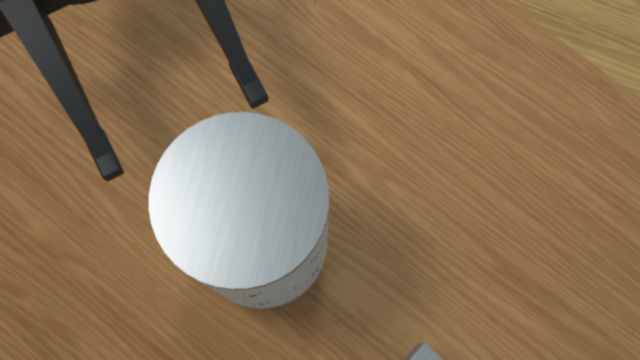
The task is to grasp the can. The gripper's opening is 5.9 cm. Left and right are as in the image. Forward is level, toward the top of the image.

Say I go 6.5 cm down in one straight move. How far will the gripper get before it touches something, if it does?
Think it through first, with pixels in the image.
Path of the gripper's tip: (187, 138) to (209, 173)
Height above the table: 8.8 cm to 2.3 cm
After 5.6 cm, the body of the gripper hits the table at (140, 36).
Answer: About 5.6 cm
